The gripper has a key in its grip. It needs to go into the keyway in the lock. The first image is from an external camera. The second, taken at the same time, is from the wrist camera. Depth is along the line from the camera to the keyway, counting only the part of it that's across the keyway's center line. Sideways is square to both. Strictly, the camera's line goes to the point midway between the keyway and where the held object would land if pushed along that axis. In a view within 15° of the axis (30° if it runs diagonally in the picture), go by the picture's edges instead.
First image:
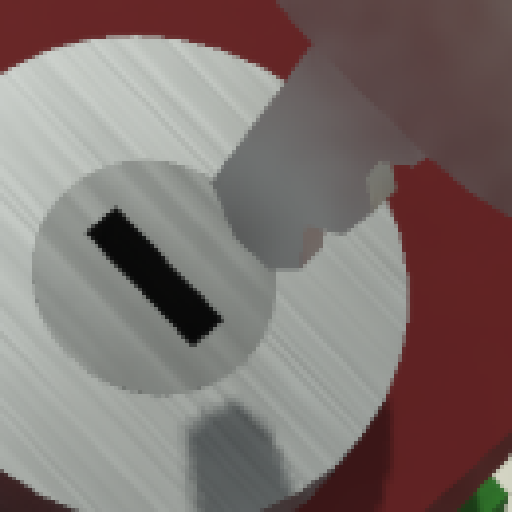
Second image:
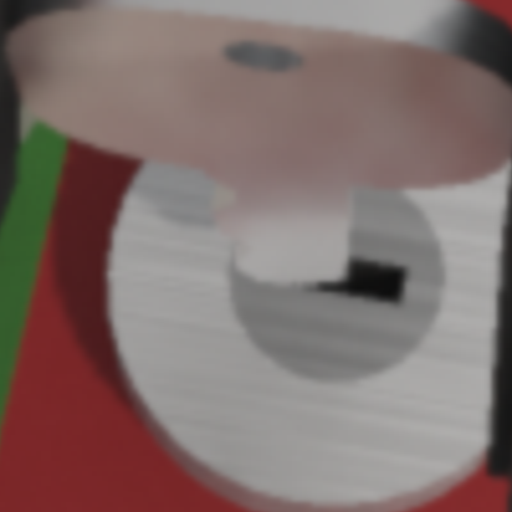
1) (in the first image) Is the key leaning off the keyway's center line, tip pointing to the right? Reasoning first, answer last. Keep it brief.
Tip at (262, 242)
30 mm back along its center line: (417, 50)
If it were straight, that would be at (394, 35)
The difference has a component of 26.5 px to the right
At about 20.35 px/mm, that's 26.5 / 20.35 = 1.3 mm
Its tail end leans asin(1.3 / 30) = 2° that way, so its tip points to the left
Answer: no

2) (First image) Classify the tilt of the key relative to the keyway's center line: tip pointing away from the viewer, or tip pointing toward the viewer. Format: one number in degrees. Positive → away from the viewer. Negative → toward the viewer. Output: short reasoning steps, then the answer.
Tip at (262, 242)
30 mm back along its center line: (417, 50)
If it were straight, that would be at (394, 35)
The difference has a component of 0.5 px toward the viewer
At about 18.17 px/mm, that's 0.5 / 18.17 = 0.0 mm
Its tail end leans asin(0.0 / 30) = 0° that way
Answer: 0
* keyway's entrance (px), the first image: (154, 276)
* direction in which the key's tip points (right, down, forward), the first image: [-0.17, 0.31, 0.94]
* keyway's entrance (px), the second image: (337, 274)
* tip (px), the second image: (280, 268)
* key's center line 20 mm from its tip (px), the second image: (275, 179)
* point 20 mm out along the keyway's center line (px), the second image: (353, 189)
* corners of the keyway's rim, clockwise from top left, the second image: (273, 243), (408, 267), (401, 305), (265, 281)
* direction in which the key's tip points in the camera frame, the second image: [-0.07, 0.42, 0.91]
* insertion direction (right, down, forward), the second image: [-0.11, 0.42, 0.90]
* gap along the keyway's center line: 8.9 mm
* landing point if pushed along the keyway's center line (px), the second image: (276, 303)
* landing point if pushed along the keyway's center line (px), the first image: (228, 294)
